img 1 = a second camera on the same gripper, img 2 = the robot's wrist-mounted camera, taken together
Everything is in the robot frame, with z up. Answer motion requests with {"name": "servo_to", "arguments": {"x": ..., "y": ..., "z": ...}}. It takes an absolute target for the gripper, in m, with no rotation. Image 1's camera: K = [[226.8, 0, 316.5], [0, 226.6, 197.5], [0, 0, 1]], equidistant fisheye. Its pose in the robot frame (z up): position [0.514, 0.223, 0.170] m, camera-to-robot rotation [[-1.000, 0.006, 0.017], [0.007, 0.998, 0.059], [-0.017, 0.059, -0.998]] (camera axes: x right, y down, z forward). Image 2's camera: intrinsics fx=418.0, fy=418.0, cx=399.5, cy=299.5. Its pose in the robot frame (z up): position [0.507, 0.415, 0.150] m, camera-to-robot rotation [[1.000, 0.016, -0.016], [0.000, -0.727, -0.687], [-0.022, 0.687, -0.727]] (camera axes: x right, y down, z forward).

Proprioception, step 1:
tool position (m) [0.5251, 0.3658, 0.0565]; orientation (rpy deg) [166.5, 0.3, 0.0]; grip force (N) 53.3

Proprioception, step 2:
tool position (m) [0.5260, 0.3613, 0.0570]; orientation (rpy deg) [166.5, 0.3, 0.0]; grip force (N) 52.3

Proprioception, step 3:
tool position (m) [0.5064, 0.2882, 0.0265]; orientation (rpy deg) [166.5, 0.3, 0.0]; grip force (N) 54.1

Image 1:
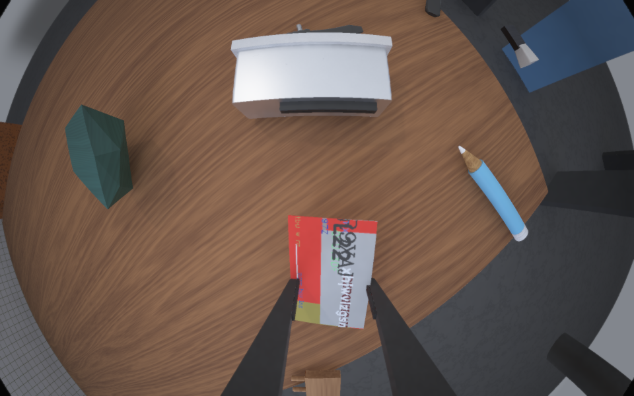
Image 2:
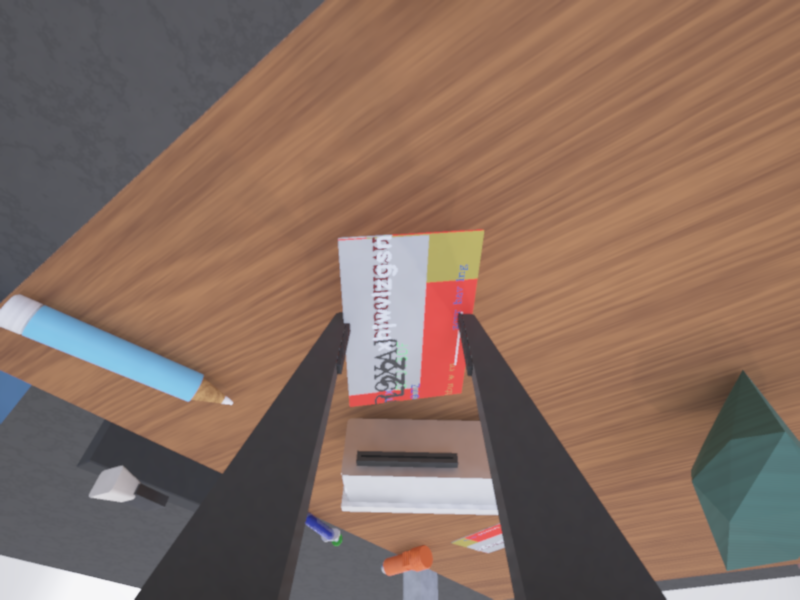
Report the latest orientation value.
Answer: [166.5, 0.3, 0.0]
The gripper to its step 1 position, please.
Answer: {"name": "servo_to", "arguments": {"x": 0.5251, "y": 0.3658, "z": 0.0565}}
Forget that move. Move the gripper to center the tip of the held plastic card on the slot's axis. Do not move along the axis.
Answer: {"name": "servo_to", "arguments": {"x": 0.5074, "y": 0.2882, "z": 0.0230}}
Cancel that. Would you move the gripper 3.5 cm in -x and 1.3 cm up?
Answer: {"name": "servo_to", "arguments": {"x": 0.4714, "y": 0.2882, "z": 0.0395}}
